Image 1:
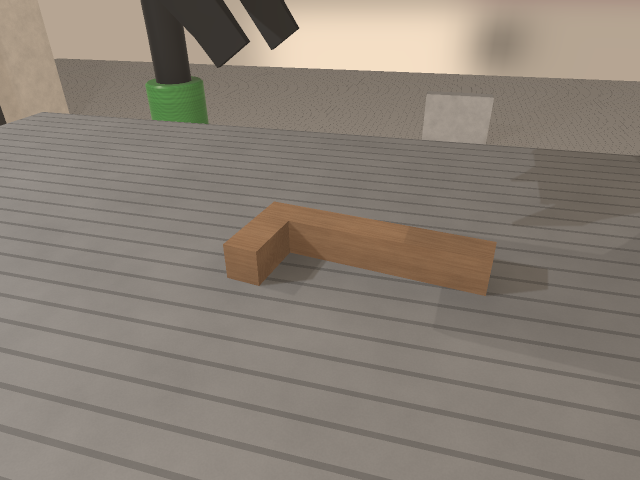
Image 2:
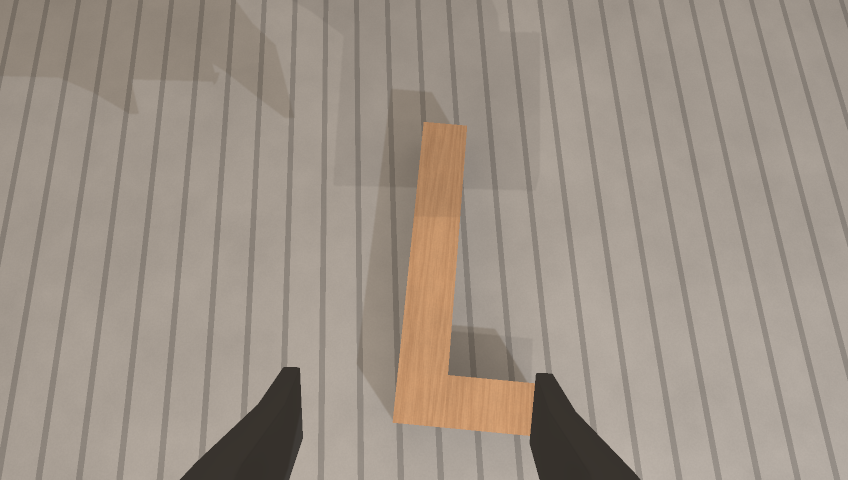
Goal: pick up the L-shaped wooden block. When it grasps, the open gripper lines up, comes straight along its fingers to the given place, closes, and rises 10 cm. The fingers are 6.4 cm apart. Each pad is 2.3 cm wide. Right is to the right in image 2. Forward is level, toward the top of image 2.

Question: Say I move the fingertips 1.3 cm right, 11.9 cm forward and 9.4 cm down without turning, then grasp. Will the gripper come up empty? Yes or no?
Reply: Yes
